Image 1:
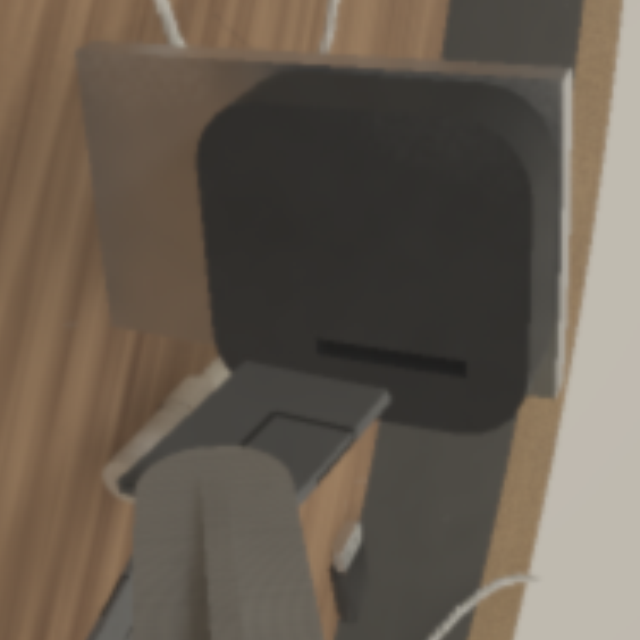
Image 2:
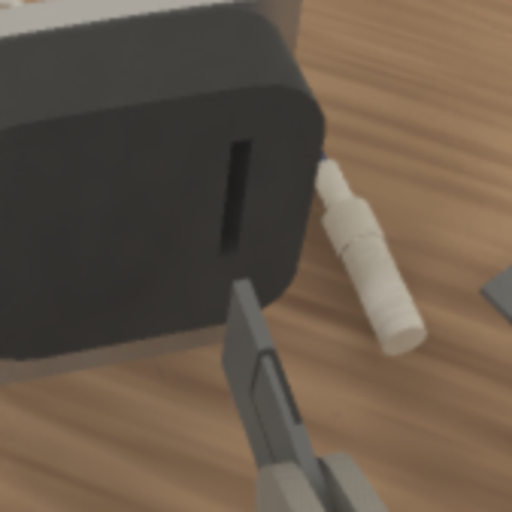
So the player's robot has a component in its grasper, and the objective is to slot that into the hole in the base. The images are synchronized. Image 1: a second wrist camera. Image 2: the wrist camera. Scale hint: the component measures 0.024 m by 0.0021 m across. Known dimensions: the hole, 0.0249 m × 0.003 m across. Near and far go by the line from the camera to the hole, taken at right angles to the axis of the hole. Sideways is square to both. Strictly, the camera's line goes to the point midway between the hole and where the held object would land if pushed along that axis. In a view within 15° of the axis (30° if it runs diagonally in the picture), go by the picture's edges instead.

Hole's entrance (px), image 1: (389, 358)
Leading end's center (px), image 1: (316, 380)
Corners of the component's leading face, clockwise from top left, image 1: (246, 360), (388, 389), (390, 401), (248, 371)
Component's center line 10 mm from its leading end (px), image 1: (280, 417)
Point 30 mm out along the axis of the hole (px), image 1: (314, 465)
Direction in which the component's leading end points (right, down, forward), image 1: [0.59, -0.35, 0.73]
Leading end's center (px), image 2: (233, 322)
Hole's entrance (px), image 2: (234, 201)
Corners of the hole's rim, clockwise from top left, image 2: (231, 142), (252, 138), (236, 253), (218, 257)
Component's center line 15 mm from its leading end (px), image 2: (269, 421)
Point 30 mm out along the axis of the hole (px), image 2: (302, 378)
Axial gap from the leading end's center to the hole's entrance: 16 mm
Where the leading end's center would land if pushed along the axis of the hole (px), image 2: (200, 230)
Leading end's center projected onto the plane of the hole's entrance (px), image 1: (357, 326)

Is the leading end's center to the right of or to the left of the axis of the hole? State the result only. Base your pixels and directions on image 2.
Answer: Left

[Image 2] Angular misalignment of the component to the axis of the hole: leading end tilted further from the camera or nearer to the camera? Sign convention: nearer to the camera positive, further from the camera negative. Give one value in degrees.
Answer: 8

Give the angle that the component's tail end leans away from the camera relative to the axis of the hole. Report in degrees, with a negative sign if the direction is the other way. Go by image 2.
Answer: 8

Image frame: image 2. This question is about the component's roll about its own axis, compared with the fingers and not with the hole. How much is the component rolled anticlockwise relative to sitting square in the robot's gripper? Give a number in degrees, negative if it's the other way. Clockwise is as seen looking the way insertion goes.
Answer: 3

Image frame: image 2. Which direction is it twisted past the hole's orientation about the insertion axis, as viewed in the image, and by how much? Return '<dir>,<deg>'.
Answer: counterclockwise,3

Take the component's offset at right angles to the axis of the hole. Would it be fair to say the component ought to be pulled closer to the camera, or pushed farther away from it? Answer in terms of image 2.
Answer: pulled

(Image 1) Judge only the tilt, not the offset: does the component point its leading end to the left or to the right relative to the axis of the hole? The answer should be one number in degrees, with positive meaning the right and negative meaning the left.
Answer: 4

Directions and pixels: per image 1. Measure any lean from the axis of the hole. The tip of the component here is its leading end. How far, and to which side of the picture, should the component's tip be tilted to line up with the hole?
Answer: 4° to the left

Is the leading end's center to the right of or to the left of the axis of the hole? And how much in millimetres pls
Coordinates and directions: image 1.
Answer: 7 mm left

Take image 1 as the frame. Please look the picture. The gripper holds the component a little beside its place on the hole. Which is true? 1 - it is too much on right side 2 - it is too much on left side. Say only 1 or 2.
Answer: 2
